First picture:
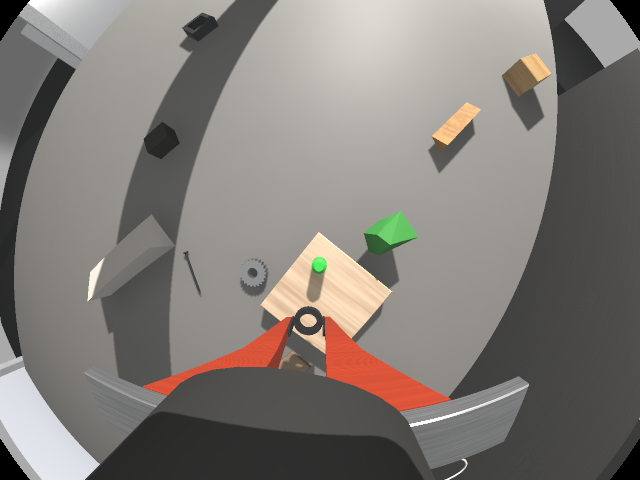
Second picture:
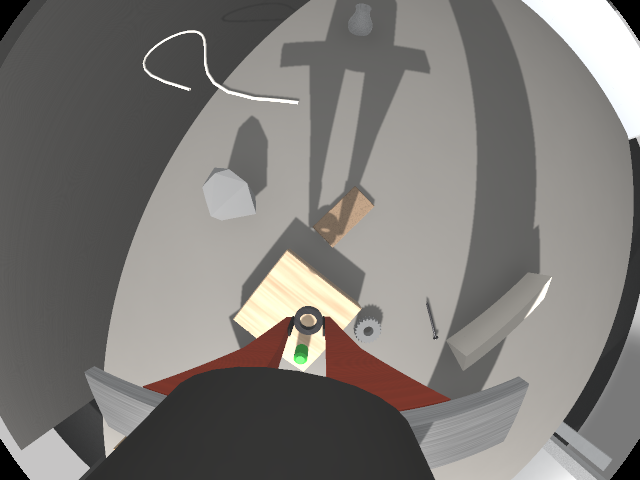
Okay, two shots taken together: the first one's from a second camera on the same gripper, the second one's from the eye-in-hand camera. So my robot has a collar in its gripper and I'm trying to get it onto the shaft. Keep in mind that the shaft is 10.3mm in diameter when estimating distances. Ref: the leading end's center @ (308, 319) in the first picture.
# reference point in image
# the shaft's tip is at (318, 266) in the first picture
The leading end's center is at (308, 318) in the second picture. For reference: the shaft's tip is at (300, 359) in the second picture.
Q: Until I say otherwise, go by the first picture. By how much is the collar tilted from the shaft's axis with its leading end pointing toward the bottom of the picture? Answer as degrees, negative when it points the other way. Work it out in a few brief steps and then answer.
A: Leading end at (308, 319)
10 mm back along its center line: (307, 324)
If it were straight, that would be at (307, 324)
The difference has a component of 0.1 px toward the top of the picture
At about 1.48 px/mm, that's 0.1 / 1.48 = 0.1 mm
Its rear end leans asin(0.1 / 10) = 1° that way, so its leading end points toward the bottom of the picture
Answer: 1
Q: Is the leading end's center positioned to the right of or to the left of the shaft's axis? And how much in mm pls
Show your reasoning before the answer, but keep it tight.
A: Leading end at (308, 319), shaft at (318, 266)
Gap along the axis ≈ 5.2 mm
Pushed straight on, it lands at (309, 316)
Its miss has a component of 10.1 px left
Scale that way ≈ 1.51 px/mm
Offset = 10.1 / 1.51 = 6.7 mm
Answer: 6.7 mm left
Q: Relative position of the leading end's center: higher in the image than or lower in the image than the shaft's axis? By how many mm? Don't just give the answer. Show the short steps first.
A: Leading end at (308, 319), shaft at (318, 266)
Gap along the axis ≈ 5.2 mm
Pushed straight on, it lands at (309, 316)
Its miss has a component of 50.2 px toward the bottom of the picture
Scale that way ≈ 1.46 px/mm
Offset = 50.2 / 1.46 = 34.4 mm
Answer: 34.4 mm lower
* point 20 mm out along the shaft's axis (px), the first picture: (318, 271)
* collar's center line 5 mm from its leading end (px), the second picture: (308, 321)
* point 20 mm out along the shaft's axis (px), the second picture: (297, 374)
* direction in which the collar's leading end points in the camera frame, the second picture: [0.01, -0.01, 1.00]
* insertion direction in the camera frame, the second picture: [0.00, 0.00, 1.00]
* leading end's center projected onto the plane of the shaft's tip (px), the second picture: (308, 316)
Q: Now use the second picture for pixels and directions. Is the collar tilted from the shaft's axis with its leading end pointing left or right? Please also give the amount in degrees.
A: 1° right
